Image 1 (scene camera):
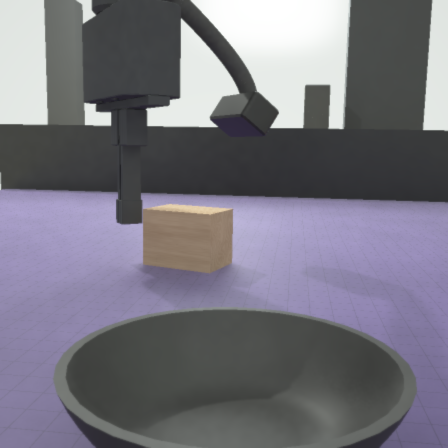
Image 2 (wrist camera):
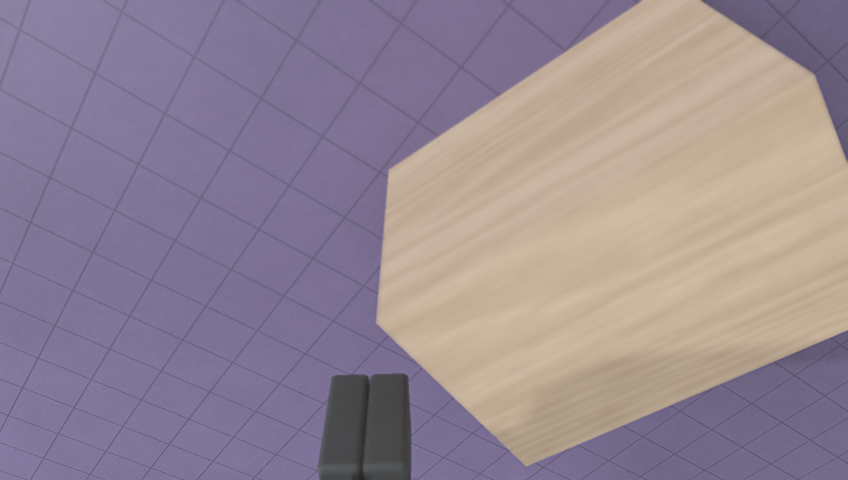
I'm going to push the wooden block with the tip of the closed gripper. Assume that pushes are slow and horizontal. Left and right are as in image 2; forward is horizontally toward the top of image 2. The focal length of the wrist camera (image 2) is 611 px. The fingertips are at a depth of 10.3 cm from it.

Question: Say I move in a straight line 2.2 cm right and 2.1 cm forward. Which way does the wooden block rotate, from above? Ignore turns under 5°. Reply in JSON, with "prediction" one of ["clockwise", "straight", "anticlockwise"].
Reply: {"prediction": "straight"}
